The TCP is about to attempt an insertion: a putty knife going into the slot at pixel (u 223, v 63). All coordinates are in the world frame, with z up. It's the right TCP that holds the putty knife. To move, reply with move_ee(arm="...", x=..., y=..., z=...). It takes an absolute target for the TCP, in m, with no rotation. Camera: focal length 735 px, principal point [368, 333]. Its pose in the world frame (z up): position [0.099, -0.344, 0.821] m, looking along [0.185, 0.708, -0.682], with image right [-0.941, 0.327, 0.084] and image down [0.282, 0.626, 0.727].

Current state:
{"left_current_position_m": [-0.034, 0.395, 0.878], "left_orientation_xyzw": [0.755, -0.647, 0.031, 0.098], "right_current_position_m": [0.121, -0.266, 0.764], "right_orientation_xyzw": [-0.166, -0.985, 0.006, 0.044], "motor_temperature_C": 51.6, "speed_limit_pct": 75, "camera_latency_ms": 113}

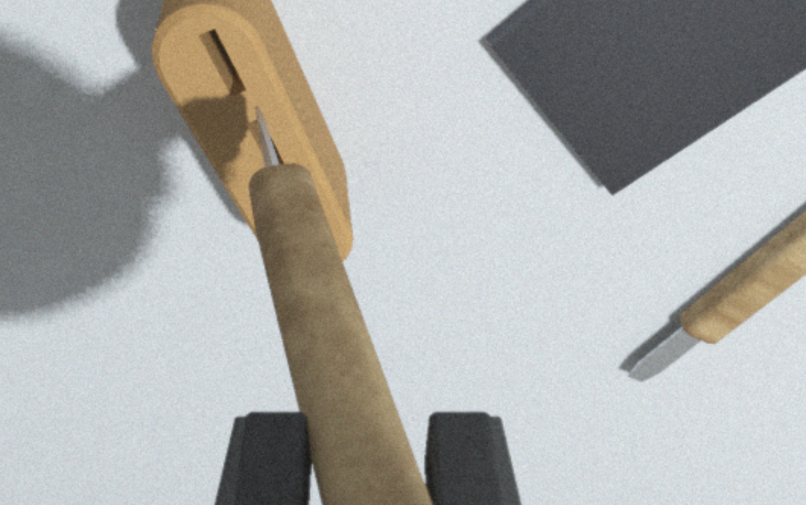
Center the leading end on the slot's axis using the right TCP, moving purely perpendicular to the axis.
move_ee(arm="right", x=0.124, y=-0.278, z=0.764)
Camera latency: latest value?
113 ms
